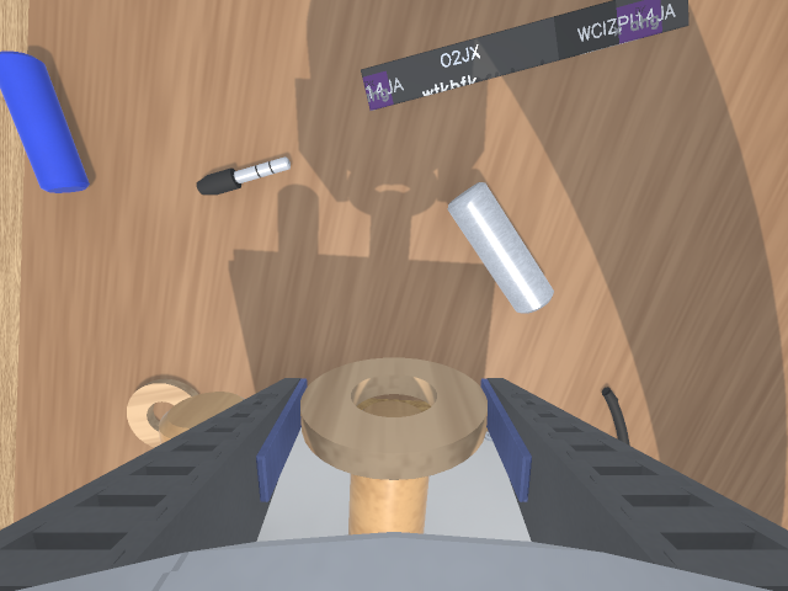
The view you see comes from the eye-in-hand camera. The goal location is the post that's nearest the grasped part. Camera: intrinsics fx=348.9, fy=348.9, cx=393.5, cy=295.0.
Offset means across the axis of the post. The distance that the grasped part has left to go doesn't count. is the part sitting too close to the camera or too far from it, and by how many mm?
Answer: too close to the camera, 1.0 mm
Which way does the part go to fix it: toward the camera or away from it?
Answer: Away from the camera, 1.0 mm.
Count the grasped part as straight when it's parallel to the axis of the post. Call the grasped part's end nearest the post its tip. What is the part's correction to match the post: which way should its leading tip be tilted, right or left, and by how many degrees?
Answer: Left, 3 degrees
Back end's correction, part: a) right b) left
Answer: a
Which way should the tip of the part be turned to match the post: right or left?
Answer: Left
